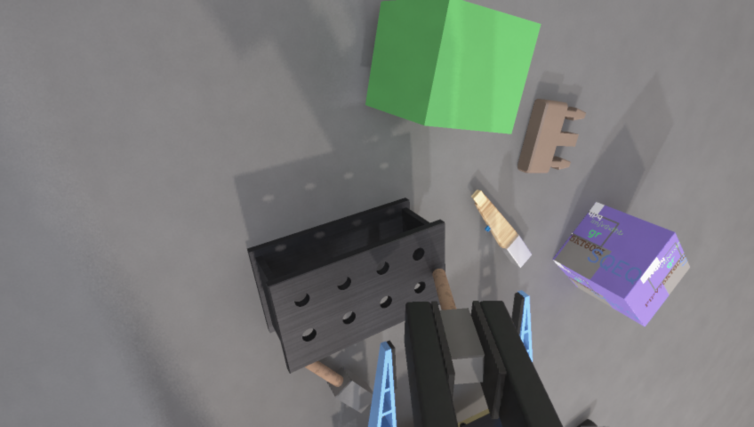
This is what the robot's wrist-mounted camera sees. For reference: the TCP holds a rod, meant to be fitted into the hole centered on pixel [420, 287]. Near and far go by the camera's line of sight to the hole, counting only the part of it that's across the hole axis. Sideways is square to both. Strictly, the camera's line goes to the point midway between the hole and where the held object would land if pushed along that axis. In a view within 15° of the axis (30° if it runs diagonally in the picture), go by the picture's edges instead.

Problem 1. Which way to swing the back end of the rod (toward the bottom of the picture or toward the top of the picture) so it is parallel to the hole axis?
up

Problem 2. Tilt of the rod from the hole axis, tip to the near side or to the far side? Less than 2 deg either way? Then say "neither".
far side

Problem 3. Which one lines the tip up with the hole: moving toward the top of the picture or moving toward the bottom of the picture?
down

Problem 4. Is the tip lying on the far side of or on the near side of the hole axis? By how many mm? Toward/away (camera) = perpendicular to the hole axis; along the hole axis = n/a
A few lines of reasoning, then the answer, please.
Tip at (438, 273), hole at (420, 287)
Gap along the axis ≈ 1.3 mm
Pushed straight in, it lands at (437, 272)
Its miss has a component of 3.5 px to the far side
Scale that way ≈ 1.43 px/mm
Offset = 3.5 / 1.43 = 2.4 mm
=> far side, 2.4 mm
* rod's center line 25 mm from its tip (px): (448, 306)
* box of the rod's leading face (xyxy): [433, 268, 444, 278]
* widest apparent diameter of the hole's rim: 14 px
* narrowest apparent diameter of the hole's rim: 9 px
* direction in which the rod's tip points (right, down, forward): [-0.02, -0.43, 0.90]
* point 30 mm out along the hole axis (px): (460, 323)
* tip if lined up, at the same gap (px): (421, 288)
